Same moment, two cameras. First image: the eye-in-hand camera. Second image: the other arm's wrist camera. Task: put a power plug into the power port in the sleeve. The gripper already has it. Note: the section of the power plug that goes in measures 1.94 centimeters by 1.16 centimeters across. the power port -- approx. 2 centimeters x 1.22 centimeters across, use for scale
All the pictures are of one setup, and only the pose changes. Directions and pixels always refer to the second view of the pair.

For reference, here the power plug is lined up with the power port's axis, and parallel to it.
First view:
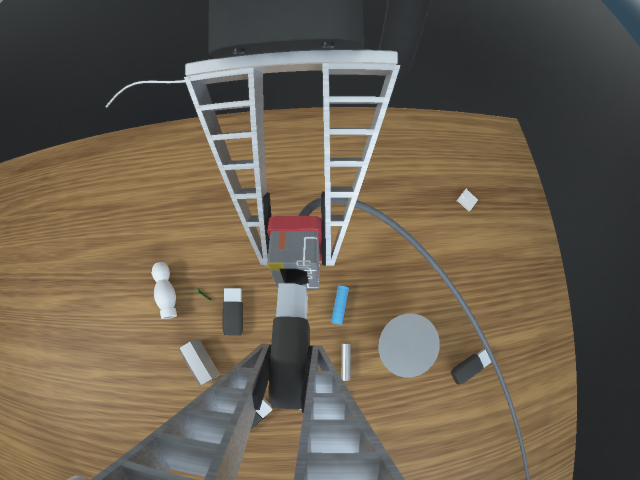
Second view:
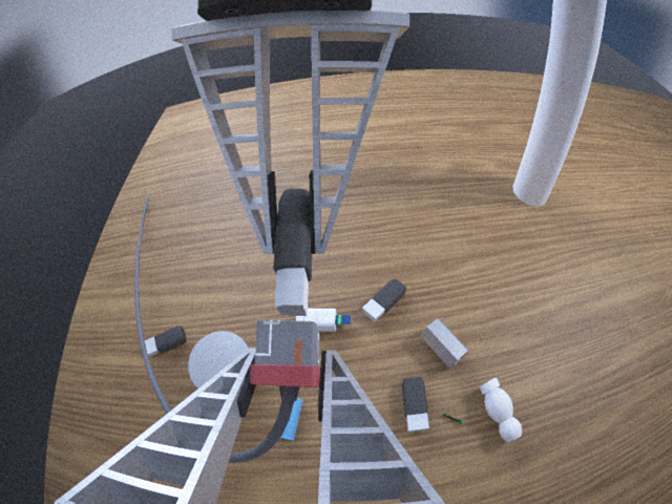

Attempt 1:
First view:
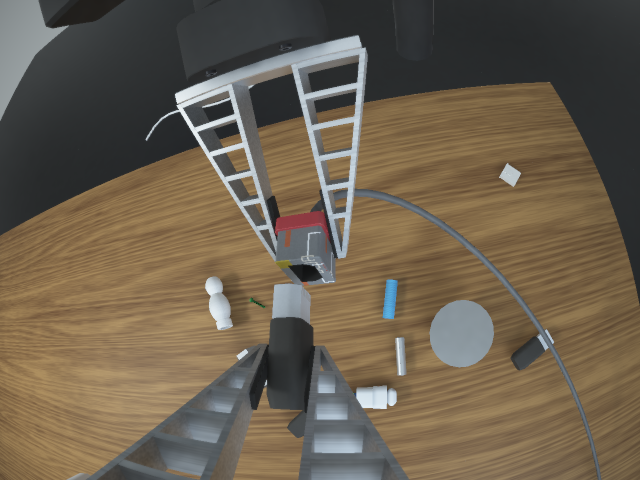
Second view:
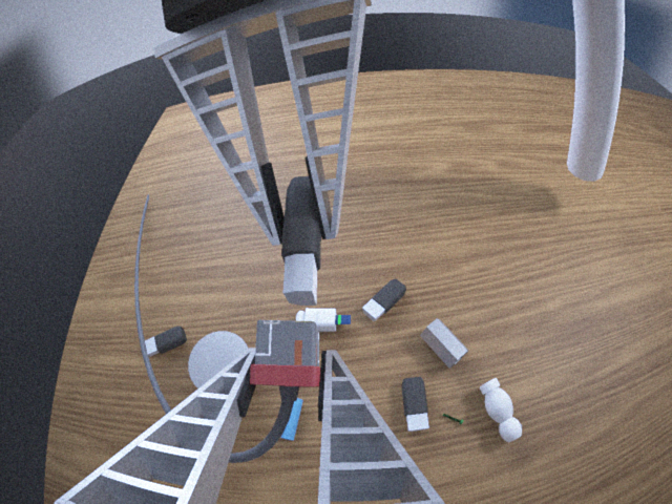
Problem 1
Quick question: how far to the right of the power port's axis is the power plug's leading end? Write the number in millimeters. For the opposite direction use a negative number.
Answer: 3

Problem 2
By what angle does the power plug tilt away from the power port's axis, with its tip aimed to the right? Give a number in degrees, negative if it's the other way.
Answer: -0.1

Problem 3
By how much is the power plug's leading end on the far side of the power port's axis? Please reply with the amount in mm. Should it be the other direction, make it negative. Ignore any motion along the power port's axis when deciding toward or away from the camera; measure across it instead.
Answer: -6

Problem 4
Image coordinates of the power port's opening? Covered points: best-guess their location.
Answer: (290, 327)

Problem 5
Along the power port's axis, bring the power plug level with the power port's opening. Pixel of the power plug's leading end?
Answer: (299, 325)
